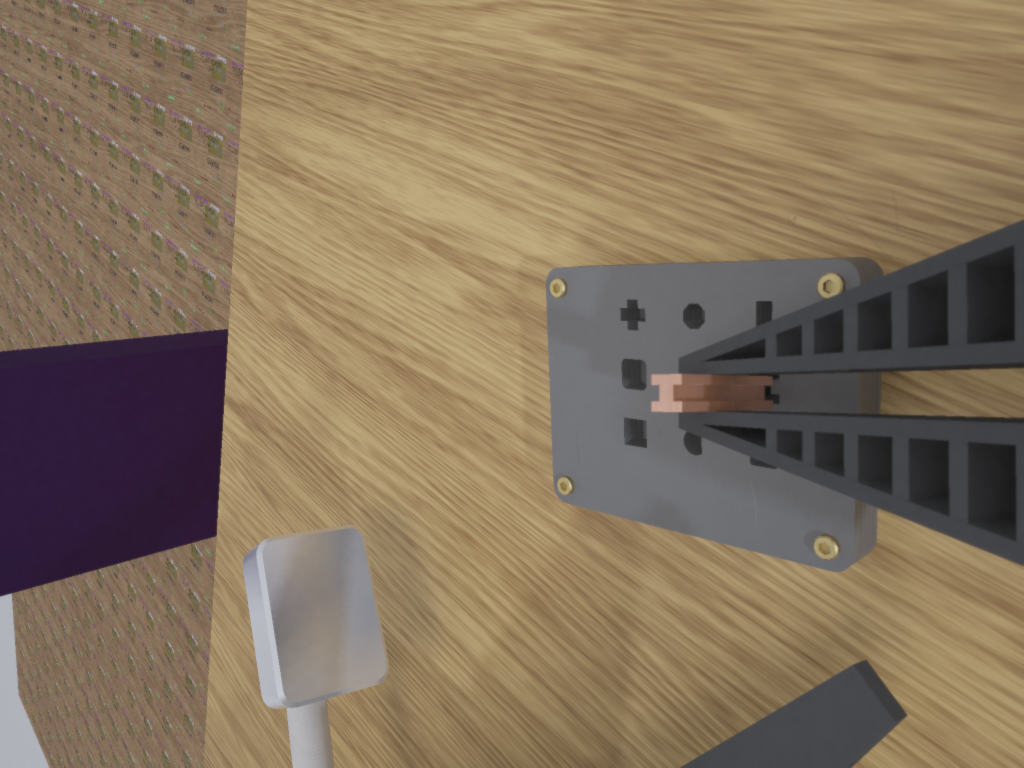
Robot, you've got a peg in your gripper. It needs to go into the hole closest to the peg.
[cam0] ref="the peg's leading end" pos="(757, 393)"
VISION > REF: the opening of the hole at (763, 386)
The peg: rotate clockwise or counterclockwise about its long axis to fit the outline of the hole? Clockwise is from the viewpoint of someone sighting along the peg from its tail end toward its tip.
Clockwise
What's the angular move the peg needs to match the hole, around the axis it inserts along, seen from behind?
5 degrees clockwise
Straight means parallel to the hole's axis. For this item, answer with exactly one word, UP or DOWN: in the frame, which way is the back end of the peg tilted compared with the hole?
UP
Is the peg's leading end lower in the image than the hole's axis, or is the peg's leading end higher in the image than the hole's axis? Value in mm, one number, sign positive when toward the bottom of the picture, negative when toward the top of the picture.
1.0
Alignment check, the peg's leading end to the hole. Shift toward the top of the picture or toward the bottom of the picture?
Up
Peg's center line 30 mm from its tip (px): (673, 393)
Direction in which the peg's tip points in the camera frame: [0.75, 0.01, 0.66]
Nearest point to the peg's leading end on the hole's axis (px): (756, 388)
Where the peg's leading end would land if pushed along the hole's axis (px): (765, 390)
